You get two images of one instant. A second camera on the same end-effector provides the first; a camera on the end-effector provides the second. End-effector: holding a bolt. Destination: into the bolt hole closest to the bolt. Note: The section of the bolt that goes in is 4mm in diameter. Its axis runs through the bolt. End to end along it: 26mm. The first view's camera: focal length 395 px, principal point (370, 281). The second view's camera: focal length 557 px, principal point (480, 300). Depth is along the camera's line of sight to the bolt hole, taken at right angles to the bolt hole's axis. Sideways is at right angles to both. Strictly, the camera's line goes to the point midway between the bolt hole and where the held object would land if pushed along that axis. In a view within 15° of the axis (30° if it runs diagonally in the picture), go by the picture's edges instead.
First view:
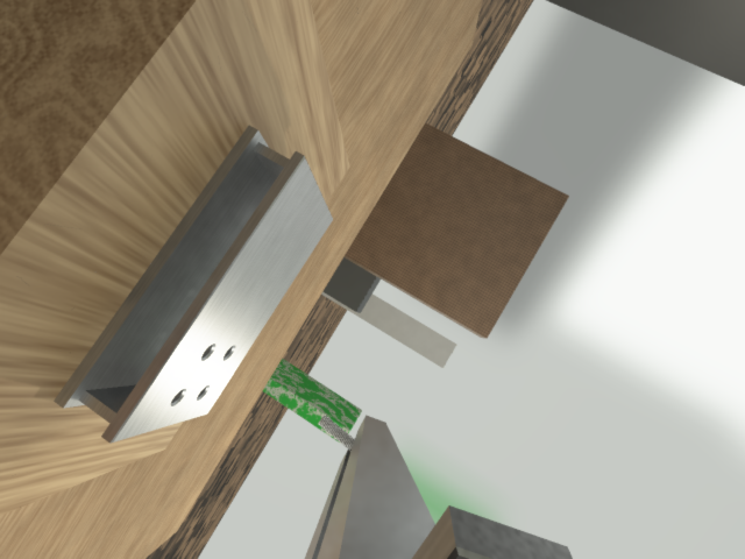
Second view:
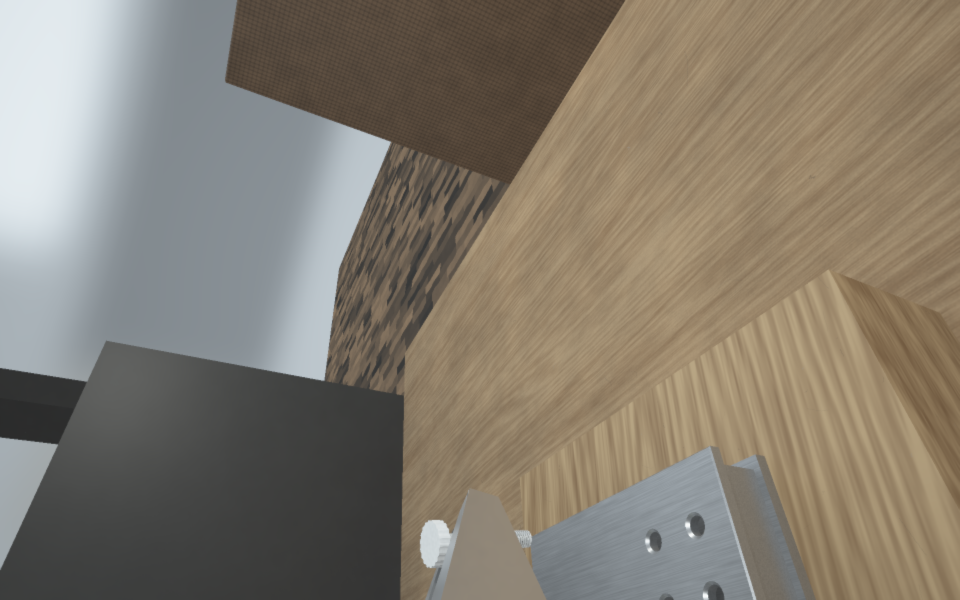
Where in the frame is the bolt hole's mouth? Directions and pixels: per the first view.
(229, 352)
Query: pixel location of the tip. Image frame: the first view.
(322, 419)
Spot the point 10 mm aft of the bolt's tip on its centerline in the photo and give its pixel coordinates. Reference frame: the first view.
(345, 439)
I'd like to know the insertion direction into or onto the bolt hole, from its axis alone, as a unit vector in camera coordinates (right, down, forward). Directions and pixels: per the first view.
[-0.85, -0.50, 0.15]
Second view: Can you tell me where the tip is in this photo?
(527, 538)
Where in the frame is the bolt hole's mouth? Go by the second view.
(653, 541)
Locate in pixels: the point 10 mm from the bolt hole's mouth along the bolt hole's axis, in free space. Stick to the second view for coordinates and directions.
(623, 538)
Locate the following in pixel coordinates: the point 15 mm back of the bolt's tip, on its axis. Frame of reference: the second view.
(474, 541)
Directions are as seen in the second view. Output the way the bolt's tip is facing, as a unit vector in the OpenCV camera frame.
[0.85, 0.17, 0.50]
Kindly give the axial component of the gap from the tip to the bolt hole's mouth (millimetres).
40.4
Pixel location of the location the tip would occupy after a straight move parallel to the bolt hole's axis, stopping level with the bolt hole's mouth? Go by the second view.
(657, 550)
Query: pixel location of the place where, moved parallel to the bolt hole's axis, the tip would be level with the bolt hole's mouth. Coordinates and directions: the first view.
(225, 354)
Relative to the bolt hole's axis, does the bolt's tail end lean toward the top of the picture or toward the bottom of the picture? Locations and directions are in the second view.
Down
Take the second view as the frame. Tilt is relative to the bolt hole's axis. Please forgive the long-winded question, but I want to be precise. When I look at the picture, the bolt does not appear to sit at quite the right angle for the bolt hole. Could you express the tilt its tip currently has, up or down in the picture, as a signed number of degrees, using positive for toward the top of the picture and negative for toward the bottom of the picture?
+6°
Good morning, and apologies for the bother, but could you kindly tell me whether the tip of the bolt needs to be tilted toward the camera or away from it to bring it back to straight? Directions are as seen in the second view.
Toward
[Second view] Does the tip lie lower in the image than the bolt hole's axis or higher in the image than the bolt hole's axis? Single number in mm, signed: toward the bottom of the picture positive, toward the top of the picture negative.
2.2
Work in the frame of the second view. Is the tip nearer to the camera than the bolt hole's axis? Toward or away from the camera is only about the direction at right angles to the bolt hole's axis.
Yes
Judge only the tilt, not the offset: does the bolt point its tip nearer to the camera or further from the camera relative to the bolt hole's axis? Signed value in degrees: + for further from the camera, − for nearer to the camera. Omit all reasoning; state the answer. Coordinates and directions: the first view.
7
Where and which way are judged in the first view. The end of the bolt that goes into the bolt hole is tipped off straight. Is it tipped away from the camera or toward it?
away
